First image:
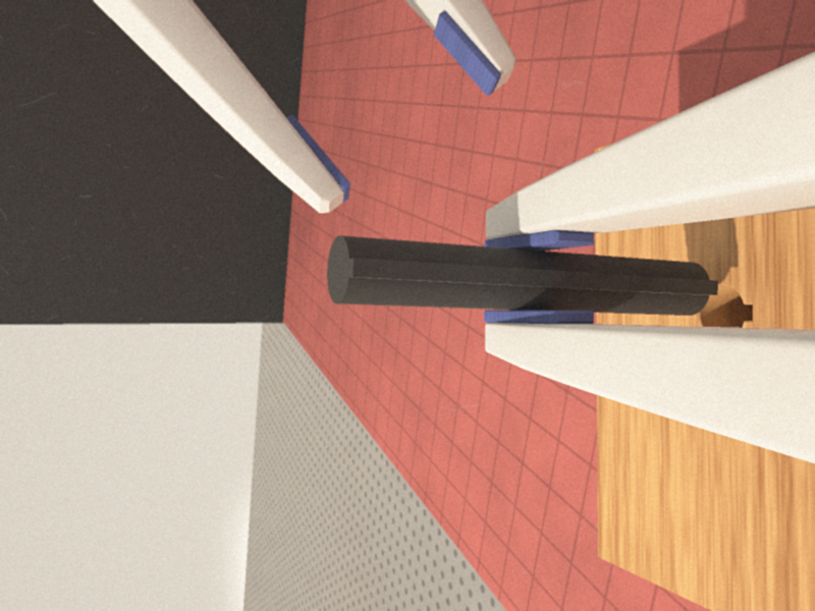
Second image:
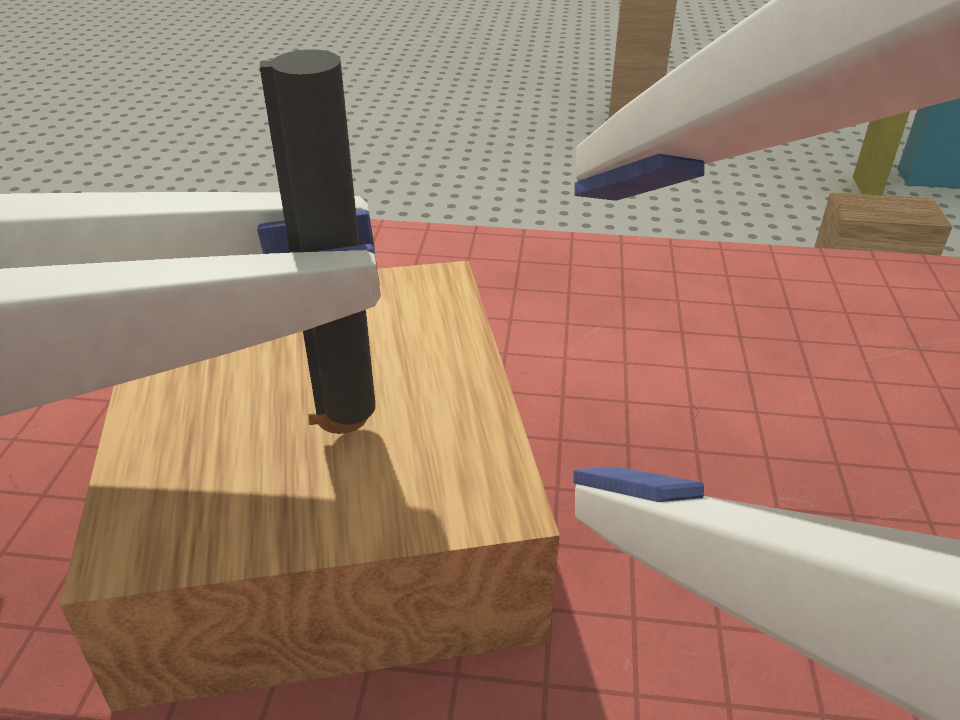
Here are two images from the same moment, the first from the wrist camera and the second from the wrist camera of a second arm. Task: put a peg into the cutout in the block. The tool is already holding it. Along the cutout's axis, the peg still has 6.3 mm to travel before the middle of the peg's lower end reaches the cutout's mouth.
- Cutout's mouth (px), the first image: [721, 312]
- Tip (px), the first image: [689, 288]
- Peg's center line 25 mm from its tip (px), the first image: [586, 283]
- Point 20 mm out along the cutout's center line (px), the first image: [641, 312]
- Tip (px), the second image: [350, 406]
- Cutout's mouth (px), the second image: [342, 415]
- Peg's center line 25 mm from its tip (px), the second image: [337, 310]
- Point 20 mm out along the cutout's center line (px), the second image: [333, 342]
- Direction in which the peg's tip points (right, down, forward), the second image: [0.00, 0.77, 0.64]
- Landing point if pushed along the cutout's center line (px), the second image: [352, 429]
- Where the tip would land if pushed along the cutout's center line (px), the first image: [713, 289]

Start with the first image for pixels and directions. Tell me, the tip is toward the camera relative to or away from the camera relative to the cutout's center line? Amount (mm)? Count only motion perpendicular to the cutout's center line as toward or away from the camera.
2.0 mm away

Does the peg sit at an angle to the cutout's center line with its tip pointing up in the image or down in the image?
Down

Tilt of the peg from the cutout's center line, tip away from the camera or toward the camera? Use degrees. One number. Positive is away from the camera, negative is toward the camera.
+1

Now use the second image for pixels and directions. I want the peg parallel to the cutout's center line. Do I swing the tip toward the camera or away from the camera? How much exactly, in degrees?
2° toward

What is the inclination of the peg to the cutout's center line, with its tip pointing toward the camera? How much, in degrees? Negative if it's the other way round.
-2
